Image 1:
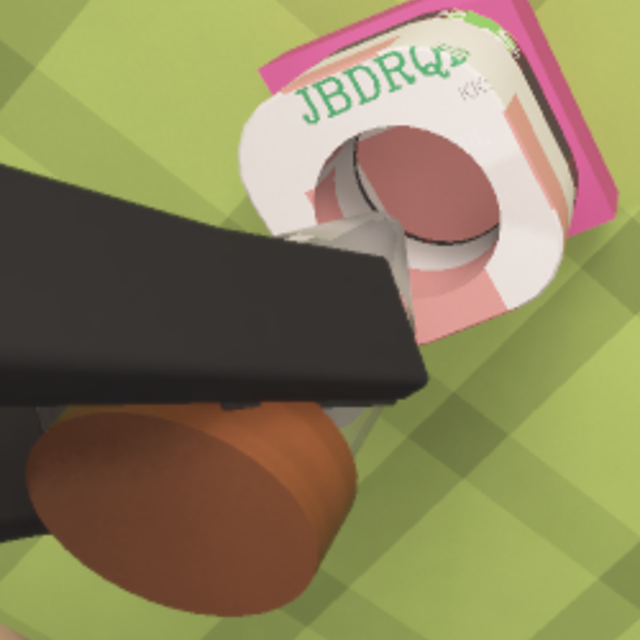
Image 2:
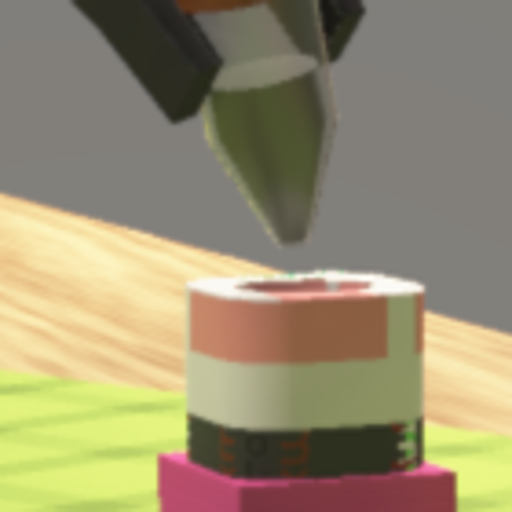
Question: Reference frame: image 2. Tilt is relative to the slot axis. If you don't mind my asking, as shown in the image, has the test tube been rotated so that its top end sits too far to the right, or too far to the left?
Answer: Its top end sits 10.1° too far to the left.
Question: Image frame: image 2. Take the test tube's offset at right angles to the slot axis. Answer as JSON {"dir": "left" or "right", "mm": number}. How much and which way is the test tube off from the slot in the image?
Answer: {"dir": "left", "mm": 1.8}
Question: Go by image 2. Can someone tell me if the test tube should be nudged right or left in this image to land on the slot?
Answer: It should be nudged right.
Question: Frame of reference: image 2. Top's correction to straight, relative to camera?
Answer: 11.8° away from the camera.
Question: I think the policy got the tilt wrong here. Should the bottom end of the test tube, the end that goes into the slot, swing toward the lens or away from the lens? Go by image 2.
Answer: toward
